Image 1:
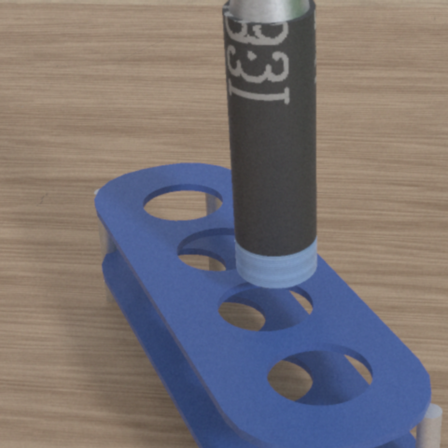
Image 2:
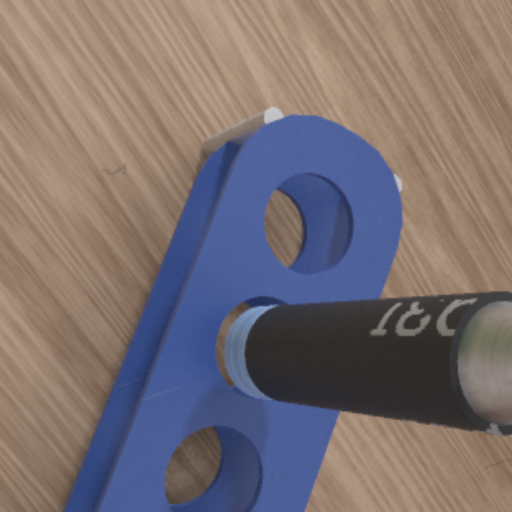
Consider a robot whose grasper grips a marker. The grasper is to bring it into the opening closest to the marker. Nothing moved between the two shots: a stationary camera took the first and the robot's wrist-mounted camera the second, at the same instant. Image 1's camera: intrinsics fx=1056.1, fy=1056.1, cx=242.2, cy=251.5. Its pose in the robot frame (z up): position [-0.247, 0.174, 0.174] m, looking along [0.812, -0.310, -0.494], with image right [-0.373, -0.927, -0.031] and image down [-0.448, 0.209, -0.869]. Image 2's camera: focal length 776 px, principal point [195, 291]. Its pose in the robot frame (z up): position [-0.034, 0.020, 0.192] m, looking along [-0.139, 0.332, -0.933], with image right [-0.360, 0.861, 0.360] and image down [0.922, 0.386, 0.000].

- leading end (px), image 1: [276, 267]
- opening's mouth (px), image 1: [265, 304]
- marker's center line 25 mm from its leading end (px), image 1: [274, 175]
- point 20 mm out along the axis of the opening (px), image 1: [263, 230]
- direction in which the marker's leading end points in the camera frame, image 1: [0.04, 0.83, 0.56]
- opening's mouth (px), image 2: [263, 348]
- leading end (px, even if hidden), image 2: [262, 352]
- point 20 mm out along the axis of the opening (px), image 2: [309, 355]
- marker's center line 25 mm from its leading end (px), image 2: [332, 355]
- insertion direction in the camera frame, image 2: [-0.36, 0.00, 0.93]
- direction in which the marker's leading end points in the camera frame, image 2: [-0.42, 0.05, 0.91]
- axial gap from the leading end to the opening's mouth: 8 mm
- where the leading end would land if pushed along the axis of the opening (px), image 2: [246, 349]
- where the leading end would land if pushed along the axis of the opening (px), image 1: [277, 297]
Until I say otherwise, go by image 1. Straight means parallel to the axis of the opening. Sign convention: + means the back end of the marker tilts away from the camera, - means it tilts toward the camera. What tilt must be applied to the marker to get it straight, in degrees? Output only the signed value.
+5
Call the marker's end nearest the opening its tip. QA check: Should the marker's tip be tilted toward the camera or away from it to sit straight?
The tip should be tilted 5° toward the camera.
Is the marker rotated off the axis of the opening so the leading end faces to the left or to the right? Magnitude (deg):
1° right
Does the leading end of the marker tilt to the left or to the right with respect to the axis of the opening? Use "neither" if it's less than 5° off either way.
neither
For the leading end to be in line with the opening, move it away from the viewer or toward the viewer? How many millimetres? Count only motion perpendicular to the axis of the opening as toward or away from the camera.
3 mm toward
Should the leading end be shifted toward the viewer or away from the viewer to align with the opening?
toward
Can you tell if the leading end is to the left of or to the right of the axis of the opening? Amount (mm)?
3 mm right
